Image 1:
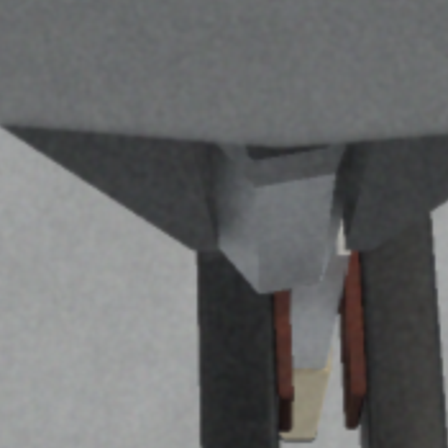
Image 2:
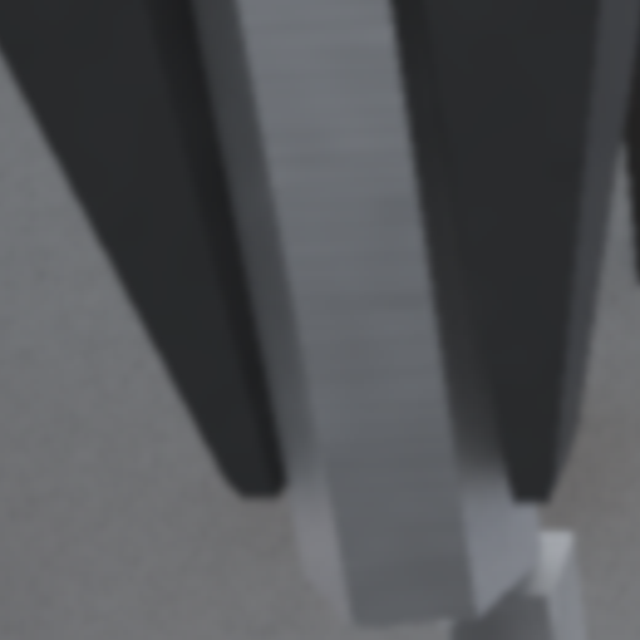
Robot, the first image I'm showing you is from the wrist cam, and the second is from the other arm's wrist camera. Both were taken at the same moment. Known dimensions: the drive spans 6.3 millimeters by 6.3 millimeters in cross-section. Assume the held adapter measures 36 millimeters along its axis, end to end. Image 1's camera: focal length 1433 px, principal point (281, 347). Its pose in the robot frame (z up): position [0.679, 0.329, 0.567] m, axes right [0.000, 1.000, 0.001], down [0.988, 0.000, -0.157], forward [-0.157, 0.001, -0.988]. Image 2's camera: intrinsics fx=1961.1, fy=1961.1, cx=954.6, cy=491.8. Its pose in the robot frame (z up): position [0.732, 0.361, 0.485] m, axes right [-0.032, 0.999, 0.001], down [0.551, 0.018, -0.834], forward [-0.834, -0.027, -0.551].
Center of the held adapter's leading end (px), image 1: (280, 237)
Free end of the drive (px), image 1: (320, 225)
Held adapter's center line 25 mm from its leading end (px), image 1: (282, 158)
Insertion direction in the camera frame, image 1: [0.00, 0.17, 0.99]
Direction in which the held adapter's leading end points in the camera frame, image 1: [-0.01, 0.20, 0.98]
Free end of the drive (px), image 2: (507, 562)
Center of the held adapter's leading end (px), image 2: (425, 570)
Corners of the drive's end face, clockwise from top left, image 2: (464, 529), (574, 531), (552, 596), (436, 594)
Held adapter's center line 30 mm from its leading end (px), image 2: (341, 40)
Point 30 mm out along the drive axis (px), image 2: (429, 45)
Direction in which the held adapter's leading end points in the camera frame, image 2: [-0.01, 0.86, 0.51]
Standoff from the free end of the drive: 0.4 mm
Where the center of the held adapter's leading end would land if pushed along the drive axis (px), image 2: (426, 575)
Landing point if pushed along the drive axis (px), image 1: (280, 238)
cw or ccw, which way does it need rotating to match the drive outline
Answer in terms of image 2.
cw
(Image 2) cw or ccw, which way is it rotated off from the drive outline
ccw
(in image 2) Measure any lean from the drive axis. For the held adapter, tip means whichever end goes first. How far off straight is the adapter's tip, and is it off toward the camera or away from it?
2°, toward the camera
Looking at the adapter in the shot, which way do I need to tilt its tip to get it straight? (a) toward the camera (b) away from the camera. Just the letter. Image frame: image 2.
b
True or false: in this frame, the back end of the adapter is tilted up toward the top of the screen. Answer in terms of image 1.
True
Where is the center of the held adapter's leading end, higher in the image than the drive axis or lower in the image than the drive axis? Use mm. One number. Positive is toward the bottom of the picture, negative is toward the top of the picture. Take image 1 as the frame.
1.4
